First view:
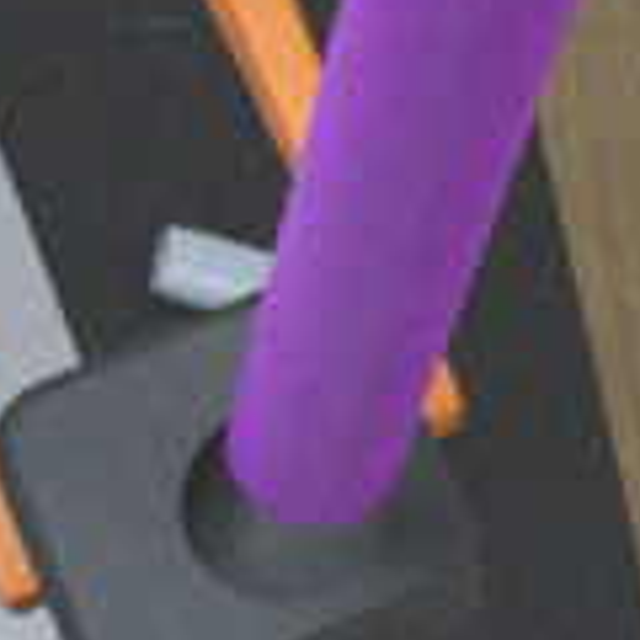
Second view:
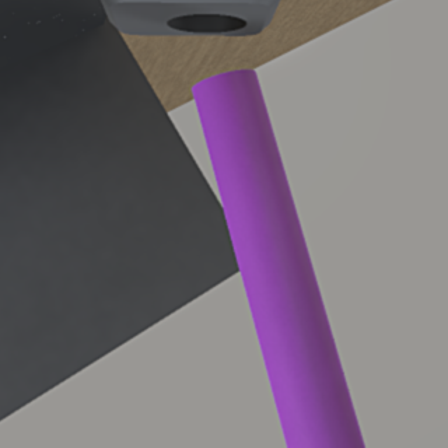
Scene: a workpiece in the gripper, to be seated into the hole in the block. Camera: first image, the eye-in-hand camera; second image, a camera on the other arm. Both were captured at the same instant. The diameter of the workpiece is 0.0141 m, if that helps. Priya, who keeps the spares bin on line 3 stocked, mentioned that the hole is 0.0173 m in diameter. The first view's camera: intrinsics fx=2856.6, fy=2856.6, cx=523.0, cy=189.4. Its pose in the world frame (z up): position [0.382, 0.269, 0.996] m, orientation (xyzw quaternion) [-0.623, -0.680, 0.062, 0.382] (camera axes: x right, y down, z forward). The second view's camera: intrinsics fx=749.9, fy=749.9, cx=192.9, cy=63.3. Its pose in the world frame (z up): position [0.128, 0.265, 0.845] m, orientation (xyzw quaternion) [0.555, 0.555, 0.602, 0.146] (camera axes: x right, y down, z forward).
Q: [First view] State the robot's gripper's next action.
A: Tilt the workpiece's back end 11° left and 11° down in the image, pivoting on its leading end. Move the workpiece 0.34 cm left and 0.14 cm down in the image. Then guide it straight in.
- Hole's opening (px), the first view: [281, 501]
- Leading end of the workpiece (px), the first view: [313, 447]
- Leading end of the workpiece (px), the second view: [224, 81]
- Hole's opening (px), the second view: [206, 23]
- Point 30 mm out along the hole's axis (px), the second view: [206, 164]
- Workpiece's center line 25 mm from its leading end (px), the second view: [256, 196]
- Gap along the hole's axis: 1.24 cm
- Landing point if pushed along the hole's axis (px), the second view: [224, 24]
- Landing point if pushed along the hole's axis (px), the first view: [322, 486]
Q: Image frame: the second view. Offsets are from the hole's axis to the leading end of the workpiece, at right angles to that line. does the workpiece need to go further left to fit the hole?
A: yes
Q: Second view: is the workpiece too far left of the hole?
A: no
